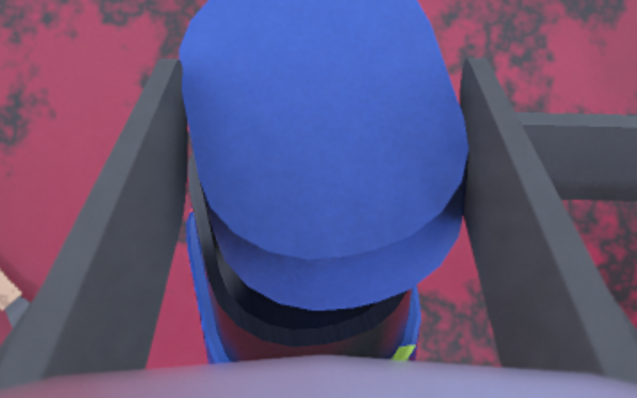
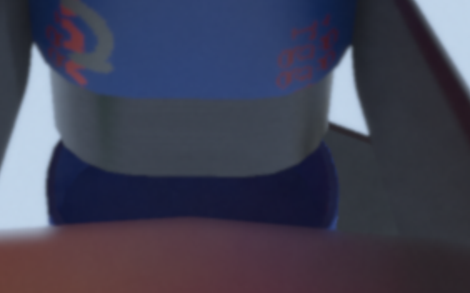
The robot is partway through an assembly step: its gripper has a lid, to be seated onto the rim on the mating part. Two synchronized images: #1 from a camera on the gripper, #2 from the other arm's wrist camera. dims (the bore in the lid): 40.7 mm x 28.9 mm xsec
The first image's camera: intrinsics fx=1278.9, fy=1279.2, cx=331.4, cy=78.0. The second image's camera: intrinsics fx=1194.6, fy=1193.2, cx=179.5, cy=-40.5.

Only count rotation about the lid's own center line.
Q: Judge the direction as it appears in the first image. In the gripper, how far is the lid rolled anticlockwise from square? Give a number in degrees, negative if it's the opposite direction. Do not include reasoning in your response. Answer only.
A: 12
